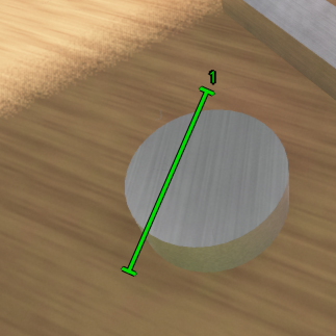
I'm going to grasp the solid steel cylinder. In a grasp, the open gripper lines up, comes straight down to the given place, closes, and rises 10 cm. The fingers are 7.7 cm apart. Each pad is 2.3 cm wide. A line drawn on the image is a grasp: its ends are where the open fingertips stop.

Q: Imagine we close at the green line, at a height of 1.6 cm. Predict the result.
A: It's held firmly, and lifts cleanly.
